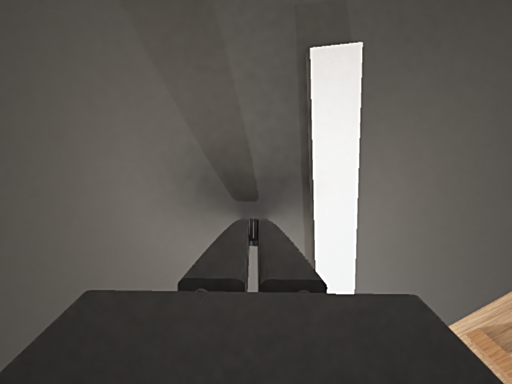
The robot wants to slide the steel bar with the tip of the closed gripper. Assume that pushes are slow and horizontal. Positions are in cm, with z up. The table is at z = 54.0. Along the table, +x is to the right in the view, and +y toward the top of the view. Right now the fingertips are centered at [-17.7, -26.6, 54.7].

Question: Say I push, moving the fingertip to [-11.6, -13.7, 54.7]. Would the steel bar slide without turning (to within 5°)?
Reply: No.

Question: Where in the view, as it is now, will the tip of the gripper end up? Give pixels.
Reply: [356, 22]

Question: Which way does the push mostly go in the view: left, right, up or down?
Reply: up

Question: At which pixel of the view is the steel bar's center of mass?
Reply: [332, 215]

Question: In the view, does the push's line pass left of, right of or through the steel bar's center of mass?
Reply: Left of it

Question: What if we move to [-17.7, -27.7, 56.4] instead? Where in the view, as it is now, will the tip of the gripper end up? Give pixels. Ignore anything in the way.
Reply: [253, 245]

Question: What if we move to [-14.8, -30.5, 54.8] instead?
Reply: [290, 265]

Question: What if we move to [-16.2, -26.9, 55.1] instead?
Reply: [274, 226]

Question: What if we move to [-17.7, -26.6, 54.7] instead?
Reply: [253, 222]
